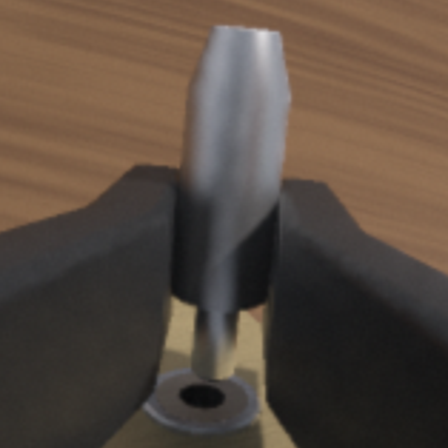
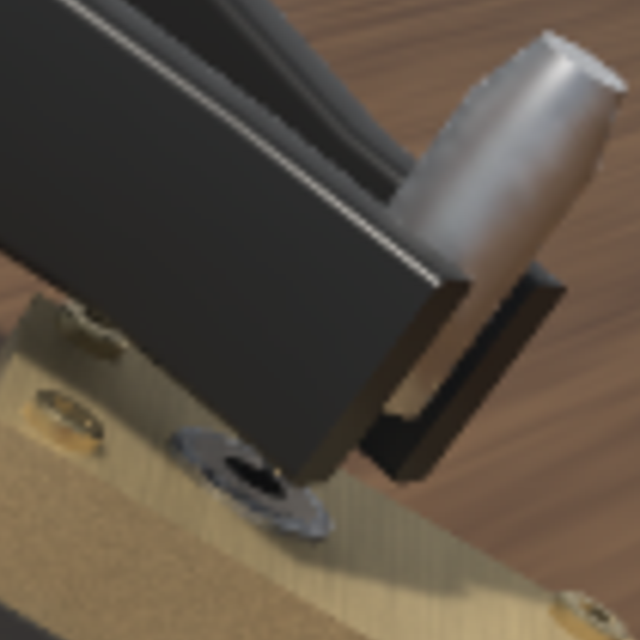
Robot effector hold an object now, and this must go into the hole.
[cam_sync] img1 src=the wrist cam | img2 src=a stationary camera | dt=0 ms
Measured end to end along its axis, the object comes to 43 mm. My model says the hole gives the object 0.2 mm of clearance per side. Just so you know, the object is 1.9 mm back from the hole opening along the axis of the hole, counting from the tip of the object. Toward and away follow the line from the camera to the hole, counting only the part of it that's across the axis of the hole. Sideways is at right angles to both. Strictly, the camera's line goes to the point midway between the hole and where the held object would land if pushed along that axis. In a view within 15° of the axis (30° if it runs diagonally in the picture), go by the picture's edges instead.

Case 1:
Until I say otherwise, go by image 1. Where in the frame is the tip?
(211,375)
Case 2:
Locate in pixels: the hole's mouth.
(202,396)
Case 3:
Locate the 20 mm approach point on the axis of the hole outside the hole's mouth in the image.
(215,246)
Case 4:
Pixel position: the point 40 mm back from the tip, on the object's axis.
(243,51)
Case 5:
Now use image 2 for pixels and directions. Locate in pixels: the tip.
(281,474)
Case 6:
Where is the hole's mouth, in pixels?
(254,477)
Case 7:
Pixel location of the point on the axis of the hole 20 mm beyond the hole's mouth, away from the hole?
(380,278)
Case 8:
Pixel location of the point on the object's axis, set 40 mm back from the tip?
(565,87)
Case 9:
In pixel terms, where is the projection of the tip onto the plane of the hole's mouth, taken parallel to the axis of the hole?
(269,493)
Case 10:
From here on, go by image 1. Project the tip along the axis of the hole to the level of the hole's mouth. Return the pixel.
(210,388)
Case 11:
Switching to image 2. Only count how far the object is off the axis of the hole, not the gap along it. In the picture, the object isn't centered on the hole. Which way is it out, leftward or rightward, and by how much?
Rightward, 1.7 mm
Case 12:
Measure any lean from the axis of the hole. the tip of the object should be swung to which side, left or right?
right
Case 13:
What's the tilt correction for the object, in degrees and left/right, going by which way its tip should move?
4° right
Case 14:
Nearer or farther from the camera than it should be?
nearer
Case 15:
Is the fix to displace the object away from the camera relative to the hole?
Yes
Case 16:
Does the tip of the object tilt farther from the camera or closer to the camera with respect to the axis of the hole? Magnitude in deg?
Farther, 1°
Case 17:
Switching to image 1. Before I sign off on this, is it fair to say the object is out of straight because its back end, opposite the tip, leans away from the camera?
Yes
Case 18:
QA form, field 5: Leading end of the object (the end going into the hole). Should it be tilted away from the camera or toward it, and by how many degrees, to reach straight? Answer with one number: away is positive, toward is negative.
4°
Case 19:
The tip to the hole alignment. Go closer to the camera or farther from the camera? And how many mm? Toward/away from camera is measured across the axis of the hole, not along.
Closer, 2.2 mm
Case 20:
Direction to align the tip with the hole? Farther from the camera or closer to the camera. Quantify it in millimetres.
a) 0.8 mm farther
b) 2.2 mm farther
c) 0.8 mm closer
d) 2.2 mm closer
d
